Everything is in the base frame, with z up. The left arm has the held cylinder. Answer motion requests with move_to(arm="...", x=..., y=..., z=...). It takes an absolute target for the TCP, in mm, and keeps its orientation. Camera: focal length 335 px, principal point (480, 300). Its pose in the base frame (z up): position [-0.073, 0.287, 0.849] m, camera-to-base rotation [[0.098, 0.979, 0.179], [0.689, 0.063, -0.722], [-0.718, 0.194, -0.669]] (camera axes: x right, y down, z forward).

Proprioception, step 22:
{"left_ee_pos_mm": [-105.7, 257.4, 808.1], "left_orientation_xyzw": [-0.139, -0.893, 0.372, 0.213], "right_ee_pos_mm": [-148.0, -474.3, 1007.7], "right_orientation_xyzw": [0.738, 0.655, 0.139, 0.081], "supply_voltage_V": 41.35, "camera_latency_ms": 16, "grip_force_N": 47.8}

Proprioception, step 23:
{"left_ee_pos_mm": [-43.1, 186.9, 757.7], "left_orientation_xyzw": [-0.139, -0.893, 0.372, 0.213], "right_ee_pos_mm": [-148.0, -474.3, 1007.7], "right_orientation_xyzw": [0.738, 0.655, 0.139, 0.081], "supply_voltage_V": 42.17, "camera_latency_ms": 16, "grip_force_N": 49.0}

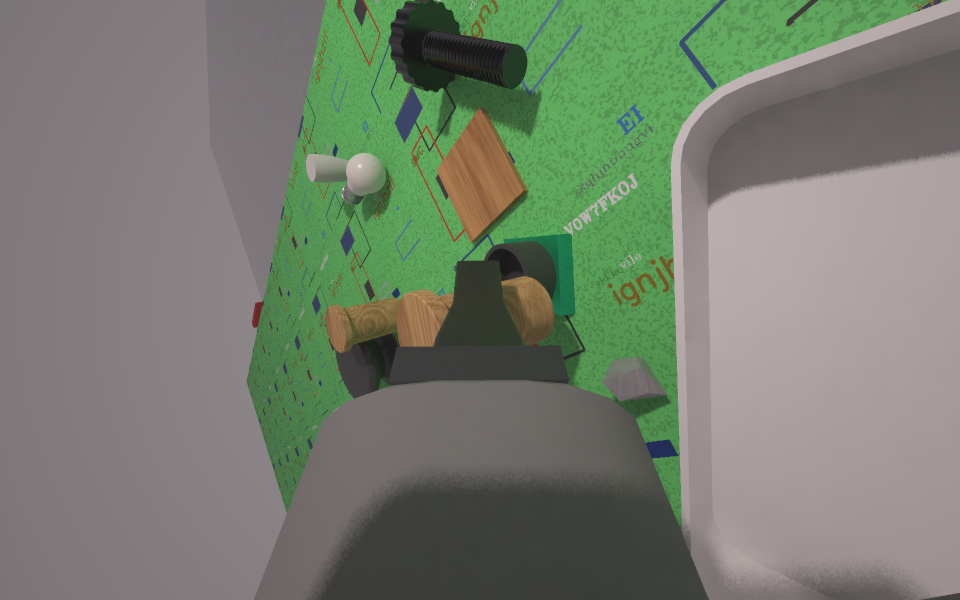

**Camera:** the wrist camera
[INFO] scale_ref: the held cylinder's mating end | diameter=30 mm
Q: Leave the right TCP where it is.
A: move_to(arm="right", x=-148.0, y=-474.3, z=1007.7)
